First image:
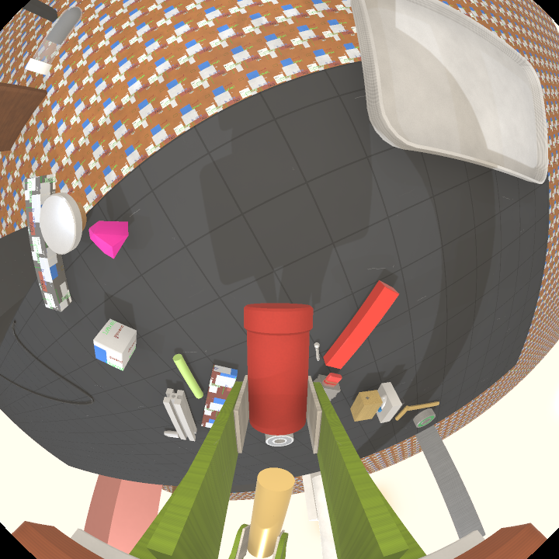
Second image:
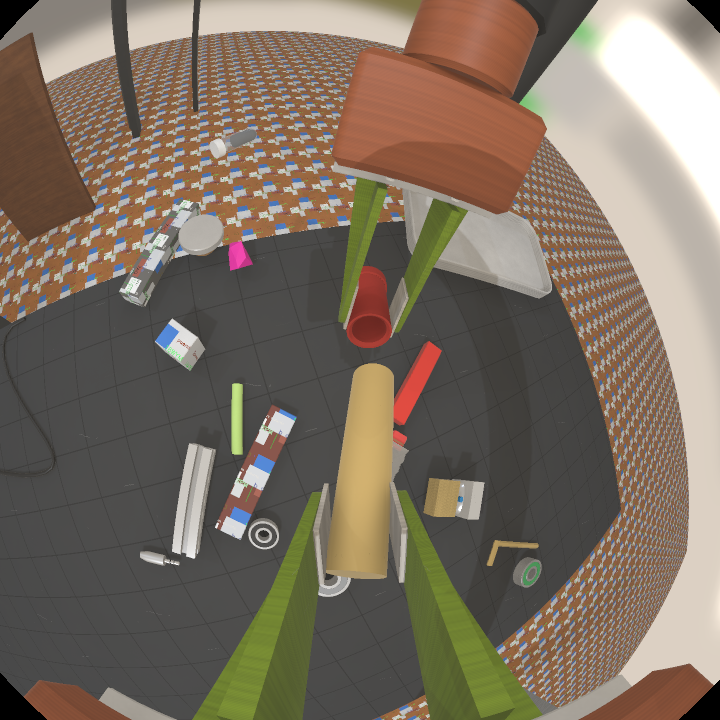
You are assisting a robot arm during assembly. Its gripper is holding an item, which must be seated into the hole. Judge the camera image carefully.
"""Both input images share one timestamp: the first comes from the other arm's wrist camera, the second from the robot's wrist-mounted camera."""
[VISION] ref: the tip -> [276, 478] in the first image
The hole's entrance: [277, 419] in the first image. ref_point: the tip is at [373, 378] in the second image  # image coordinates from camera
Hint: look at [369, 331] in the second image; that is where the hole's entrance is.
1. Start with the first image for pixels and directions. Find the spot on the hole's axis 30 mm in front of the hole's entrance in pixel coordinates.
[277, 458]

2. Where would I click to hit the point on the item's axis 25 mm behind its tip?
[271, 501]

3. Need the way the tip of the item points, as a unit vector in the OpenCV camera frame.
[0.13, -0.99, 0.08]

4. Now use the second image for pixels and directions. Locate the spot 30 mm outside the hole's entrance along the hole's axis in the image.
[371, 364]

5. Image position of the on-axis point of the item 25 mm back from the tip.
[370, 414]

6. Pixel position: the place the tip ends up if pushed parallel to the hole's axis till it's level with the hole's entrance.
[370, 326]

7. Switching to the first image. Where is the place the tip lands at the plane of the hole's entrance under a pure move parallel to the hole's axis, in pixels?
[276, 423]

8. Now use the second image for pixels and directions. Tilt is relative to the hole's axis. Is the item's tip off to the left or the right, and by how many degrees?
The right, 6°

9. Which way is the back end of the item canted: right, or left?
It's canted left.

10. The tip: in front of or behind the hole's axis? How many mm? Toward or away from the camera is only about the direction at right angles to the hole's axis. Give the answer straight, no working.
4.5 mm in front

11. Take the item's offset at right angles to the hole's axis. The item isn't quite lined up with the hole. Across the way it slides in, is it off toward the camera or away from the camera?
toward

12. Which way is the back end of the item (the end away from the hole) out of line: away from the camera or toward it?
Toward it

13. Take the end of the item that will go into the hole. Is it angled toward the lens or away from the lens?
Away from the lens

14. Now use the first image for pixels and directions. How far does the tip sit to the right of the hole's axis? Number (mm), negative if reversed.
-0.8

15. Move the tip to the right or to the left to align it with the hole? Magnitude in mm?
0.8 mm right

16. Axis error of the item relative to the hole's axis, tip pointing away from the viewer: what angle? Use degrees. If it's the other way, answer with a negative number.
2

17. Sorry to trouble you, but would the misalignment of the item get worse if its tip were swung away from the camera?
Yes
